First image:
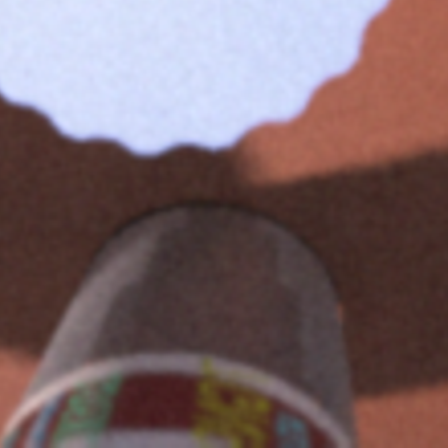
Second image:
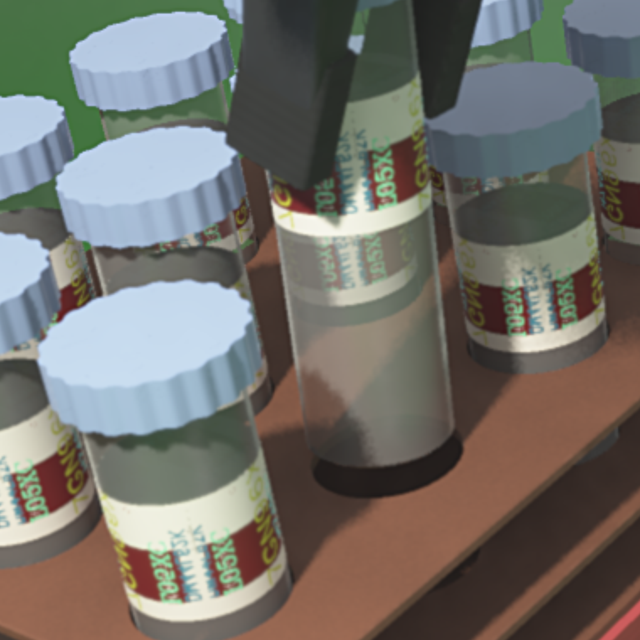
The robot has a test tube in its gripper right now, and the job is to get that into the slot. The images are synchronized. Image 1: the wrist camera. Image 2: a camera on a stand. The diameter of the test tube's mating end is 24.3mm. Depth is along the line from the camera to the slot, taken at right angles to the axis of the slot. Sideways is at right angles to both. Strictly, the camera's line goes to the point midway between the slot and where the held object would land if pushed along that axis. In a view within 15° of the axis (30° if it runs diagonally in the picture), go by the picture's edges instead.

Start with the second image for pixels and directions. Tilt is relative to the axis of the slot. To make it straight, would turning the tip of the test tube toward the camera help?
No
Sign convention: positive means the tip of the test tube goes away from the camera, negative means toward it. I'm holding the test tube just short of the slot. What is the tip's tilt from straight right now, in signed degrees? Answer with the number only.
-3
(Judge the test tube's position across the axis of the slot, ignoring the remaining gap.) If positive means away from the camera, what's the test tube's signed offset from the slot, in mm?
+1.0 mm
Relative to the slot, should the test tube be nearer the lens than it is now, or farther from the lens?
Nearer
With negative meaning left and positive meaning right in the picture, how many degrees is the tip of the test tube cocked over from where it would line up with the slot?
-3°
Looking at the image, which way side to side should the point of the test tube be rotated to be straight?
Right
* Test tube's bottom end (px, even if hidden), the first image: (208, 319)
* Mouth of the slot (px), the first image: (208, 318)
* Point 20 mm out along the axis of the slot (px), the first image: (176, 392)
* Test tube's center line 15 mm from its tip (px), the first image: (199, 376)
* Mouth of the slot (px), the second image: (387, 455)
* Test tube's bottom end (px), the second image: (380, 435)
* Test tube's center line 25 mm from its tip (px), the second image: (363, 295)
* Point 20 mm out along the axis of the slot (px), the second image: (367, 349)
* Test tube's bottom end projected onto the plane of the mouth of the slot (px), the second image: (383, 452)
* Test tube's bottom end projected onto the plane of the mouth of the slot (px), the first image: (213, 309)
